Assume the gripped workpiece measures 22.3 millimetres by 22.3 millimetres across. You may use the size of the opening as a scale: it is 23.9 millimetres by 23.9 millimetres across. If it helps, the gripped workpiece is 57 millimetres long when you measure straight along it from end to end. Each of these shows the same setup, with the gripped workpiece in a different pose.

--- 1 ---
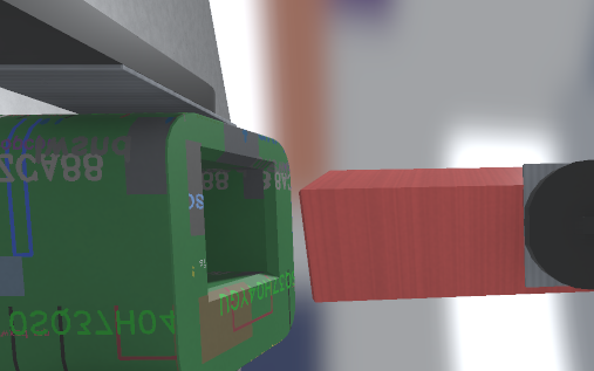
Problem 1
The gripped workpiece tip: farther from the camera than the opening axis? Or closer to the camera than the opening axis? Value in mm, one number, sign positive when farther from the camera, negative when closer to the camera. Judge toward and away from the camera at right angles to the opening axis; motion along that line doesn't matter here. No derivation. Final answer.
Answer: 1
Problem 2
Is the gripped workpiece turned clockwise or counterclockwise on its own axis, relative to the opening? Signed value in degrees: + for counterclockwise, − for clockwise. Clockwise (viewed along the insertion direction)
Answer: 14
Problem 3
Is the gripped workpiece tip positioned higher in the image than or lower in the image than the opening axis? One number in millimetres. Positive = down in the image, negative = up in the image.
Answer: 2
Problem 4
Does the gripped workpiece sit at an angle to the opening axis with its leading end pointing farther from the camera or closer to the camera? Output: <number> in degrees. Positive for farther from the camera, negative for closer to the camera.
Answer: -5
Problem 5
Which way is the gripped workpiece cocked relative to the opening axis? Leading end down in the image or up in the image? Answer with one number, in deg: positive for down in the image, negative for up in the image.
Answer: 1
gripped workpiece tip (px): [320, 231]

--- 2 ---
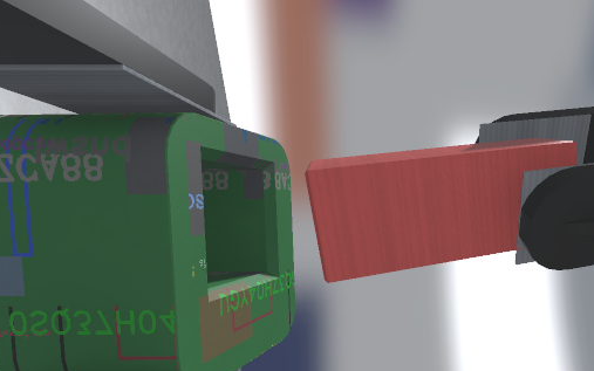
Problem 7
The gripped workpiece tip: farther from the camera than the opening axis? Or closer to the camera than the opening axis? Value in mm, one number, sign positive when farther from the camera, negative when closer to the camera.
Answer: 2
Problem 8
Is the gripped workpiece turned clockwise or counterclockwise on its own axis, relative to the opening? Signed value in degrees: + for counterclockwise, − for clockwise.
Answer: 12
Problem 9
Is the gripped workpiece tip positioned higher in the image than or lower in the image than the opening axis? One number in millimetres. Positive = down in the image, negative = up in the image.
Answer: -1
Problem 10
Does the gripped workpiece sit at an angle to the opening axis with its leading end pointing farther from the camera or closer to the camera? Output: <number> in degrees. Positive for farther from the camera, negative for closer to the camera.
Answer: -17
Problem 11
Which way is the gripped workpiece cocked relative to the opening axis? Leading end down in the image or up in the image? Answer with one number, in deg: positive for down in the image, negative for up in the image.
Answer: 8
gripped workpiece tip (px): [316, 217]

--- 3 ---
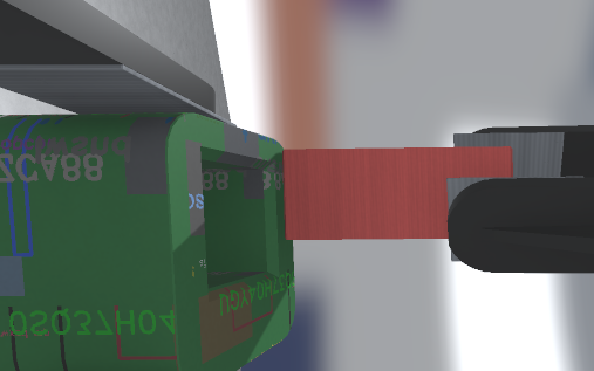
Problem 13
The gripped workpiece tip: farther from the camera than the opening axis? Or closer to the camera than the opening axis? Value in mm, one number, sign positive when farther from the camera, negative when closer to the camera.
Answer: 28
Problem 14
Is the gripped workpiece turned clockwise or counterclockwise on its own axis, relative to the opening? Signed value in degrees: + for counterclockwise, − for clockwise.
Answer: -1
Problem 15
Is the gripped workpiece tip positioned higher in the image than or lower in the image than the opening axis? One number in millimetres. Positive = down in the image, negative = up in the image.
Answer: -6
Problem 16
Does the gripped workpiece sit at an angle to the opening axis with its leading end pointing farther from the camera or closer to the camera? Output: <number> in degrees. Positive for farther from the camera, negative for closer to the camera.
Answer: 0
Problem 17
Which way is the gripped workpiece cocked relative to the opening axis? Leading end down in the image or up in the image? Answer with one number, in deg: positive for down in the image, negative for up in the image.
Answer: 0
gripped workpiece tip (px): [301, 196]

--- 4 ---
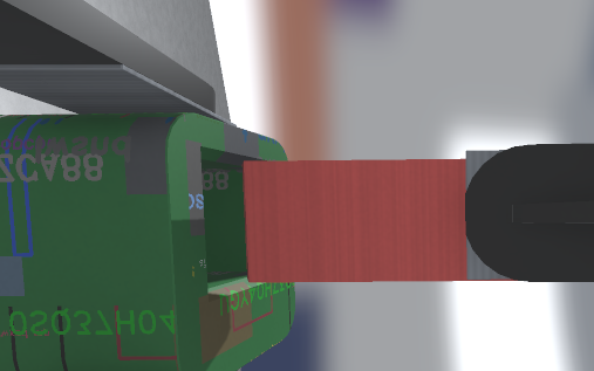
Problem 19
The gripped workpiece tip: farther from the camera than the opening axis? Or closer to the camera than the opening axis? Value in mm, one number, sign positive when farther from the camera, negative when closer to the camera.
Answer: 0
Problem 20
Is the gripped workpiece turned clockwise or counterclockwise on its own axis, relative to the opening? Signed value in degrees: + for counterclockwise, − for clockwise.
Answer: 0
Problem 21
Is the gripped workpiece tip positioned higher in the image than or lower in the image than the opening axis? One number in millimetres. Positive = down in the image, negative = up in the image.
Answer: 0
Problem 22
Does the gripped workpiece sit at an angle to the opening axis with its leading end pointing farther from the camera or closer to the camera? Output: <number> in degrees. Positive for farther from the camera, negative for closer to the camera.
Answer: 0
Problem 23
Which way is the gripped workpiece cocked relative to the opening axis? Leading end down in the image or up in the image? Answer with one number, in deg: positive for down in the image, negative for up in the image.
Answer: 0
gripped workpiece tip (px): [271, 220]
